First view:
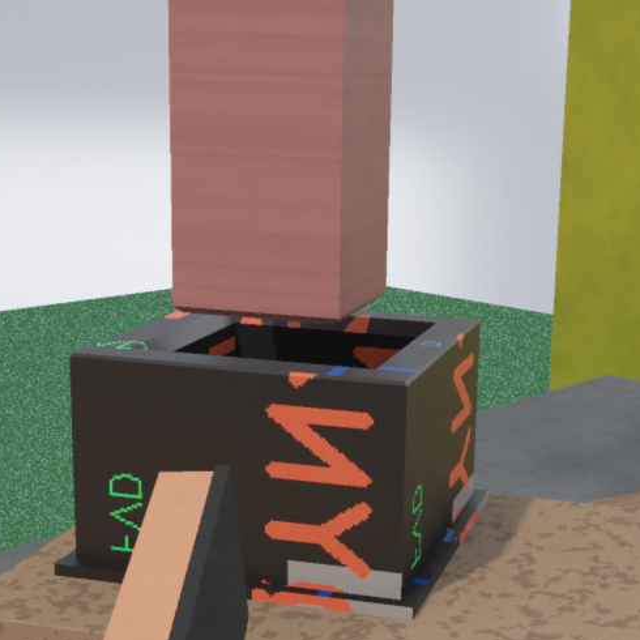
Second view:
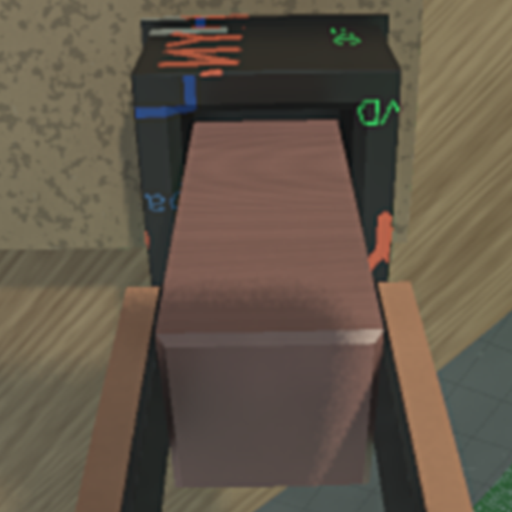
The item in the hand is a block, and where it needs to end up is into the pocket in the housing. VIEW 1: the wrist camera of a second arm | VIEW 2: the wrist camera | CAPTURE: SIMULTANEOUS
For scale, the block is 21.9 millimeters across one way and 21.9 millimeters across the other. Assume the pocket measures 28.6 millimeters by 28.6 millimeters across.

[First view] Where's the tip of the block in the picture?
(284, 305)

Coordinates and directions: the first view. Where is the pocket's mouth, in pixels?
(293, 334)

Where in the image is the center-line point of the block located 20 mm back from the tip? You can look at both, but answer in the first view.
(285, 152)

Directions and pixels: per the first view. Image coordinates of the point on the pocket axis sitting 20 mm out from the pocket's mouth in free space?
(294, 187)

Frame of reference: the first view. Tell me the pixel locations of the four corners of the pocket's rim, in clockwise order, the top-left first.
(150, 346), (234, 309), (420, 323), (364, 364)

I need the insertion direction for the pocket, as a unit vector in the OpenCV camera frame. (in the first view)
[-0.04, 0.97, 0.23]

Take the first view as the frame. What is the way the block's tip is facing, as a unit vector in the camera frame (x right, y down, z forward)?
[-0.04, 0.97, 0.23]

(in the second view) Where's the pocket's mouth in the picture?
(268, 193)

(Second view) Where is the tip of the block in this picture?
(266, 182)

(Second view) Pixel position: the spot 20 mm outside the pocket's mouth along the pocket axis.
(269, 255)

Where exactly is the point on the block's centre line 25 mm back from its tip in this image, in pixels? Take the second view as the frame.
(268, 265)

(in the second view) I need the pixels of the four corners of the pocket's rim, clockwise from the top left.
(178, 116), (355, 113), (349, 263), (189, 266)

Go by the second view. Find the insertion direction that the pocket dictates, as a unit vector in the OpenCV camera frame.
[-0.01, -0.50, 0.87]

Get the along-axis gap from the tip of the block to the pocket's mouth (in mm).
5 mm

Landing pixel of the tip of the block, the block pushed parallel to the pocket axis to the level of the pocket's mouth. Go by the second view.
(266, 169)

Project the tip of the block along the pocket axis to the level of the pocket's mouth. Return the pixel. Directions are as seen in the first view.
(284, 340)

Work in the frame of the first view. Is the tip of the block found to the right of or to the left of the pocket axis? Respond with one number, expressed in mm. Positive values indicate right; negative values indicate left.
-1

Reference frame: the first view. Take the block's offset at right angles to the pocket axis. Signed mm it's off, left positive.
1 mm

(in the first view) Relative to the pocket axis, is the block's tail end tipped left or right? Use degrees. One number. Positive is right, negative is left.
0

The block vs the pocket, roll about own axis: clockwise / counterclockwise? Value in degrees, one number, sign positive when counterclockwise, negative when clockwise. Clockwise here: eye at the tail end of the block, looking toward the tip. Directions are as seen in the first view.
0

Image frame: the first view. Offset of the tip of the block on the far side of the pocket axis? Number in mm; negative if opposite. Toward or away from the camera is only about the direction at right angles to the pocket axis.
-4

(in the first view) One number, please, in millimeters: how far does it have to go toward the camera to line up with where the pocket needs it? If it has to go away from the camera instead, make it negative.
-4 mm

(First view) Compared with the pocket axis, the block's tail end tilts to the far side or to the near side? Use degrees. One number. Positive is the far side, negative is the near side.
0
